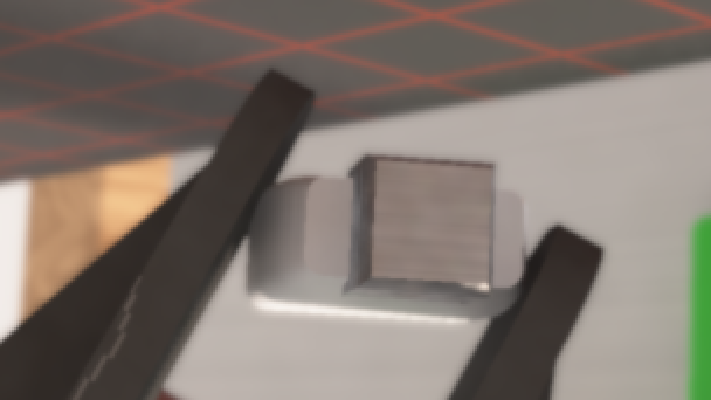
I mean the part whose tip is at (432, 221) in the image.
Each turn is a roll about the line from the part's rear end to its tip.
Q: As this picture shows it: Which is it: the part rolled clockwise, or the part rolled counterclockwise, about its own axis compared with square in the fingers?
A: Counterclockwise
